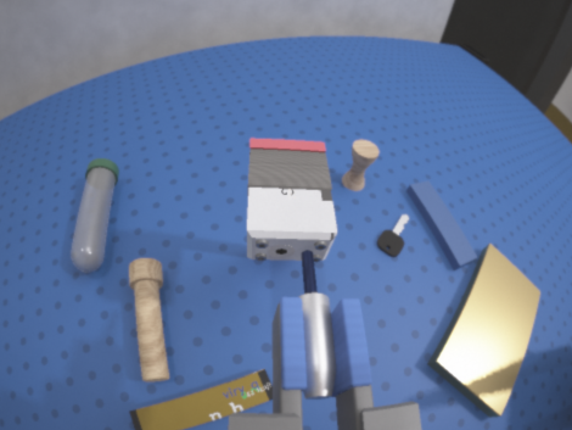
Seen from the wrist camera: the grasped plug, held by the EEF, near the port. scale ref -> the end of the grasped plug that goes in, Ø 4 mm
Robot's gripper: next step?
Swing the grasped plug's back end 8° away from the viewer, pivoting on its tip. Shift the grasped plug 9.0 mm to the left and 13.4 mm away from the viewer. Then push it straight in.

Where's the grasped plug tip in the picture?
(306, 252)

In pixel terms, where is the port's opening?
(281, 251)

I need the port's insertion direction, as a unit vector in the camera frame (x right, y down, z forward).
[0.01, -0.85, 0.53]

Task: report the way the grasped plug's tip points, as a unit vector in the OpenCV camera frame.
[0.00, -0.77, 0.64]

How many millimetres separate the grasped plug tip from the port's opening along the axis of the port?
8.2 mm

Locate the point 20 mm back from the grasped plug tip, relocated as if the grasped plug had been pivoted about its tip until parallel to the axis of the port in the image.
(310, 310)

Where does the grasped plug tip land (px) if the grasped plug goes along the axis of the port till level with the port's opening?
(305, 231)

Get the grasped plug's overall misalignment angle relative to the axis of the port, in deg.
8°

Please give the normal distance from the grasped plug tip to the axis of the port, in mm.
16.1 mm
